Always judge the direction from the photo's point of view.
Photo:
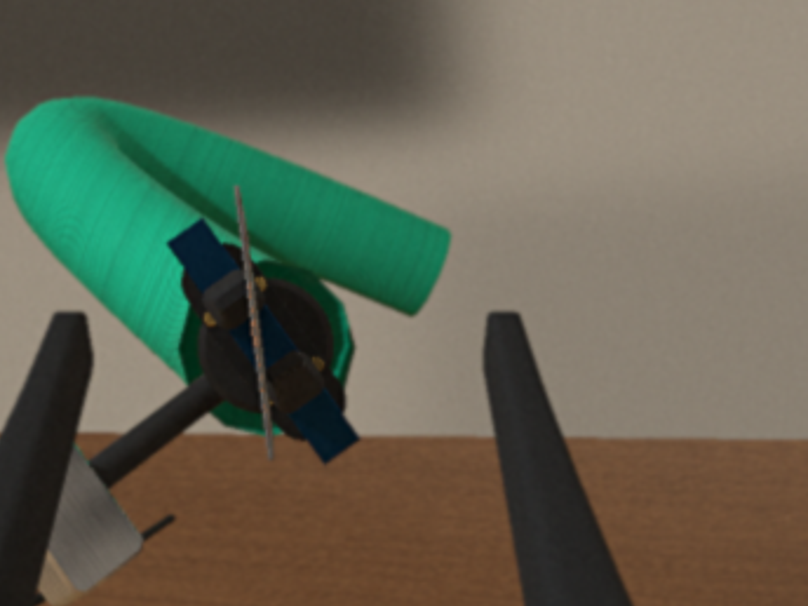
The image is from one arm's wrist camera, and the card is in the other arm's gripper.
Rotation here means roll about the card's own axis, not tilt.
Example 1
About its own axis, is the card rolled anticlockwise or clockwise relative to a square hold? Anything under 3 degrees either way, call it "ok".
Clockwise
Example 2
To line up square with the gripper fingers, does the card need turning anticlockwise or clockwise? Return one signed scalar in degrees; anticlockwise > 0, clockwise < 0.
28.3
